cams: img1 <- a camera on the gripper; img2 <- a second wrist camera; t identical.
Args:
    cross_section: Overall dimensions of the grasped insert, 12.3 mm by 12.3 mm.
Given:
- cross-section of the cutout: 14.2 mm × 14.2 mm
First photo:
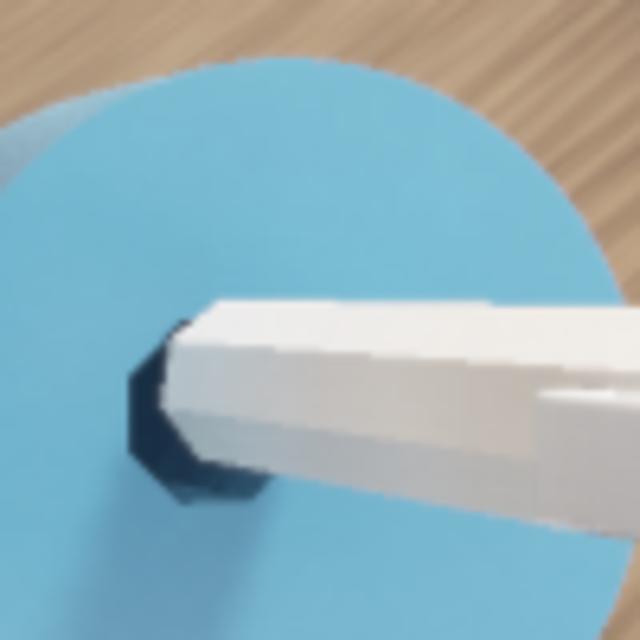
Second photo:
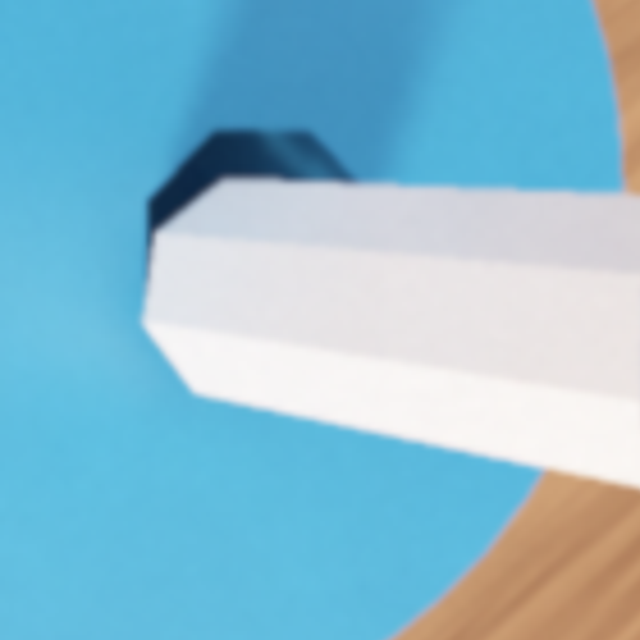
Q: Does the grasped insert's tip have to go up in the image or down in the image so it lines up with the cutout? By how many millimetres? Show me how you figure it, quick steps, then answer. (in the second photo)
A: Tip at [252, 290], cutout at [262, 249]
Gap along the axis ≈ 1.9 mm
Pushed straight in, it lands at [240, 289]
Its miss has a component of 41.6 px down in the image
Scale that way ≈ 17.05 px/mm
Offset = 41.6 / 17.05 = 2.4 mm
Answer: 2.4 mm up
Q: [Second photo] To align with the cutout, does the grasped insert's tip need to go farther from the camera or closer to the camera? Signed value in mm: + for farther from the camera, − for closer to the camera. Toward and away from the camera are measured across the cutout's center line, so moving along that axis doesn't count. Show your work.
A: The second photo: tip at [252, 290], cutout at [262, 249]
The first photo: tip at [242, 383], cutout at [216, 411]
Let g be the gap along the axis, d the offset away from the second photo's camera, and s the offset downward in the second photo
s ≈ 2.4 mm
In the second photo it looks -0.4 mm out along the axis: 0.36 g + 0.93 d - 0.02 s = -0.4
In the first photo it looks 1.6 mm out along the axis: 0.35 g - 0.93 d - 0.03 s = 1.6
Solving: g = 1.9 mm, d = -1.1 mm
Answer: 1.1
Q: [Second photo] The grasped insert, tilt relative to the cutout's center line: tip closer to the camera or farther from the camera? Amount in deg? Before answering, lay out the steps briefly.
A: Tip at [252, 290]
30 mm back along its center line: [474, 318]
If it were straight, that would be at [474, 318]
The difference has a component of 0.0 px closer to the camera
At about 18.37 px/mm, that's 0.0 / 18.37 = 0.0 mm
Its back end leans asin(0.0 / 30) = 0° that way
Answer: 0 deg
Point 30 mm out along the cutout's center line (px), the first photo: [377, 434]
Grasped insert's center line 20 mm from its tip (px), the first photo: [347, 394]
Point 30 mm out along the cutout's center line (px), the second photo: [483, 269]
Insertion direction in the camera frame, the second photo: [-0.54, -0.02, 0.84]
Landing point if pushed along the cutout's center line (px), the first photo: [233, 382]
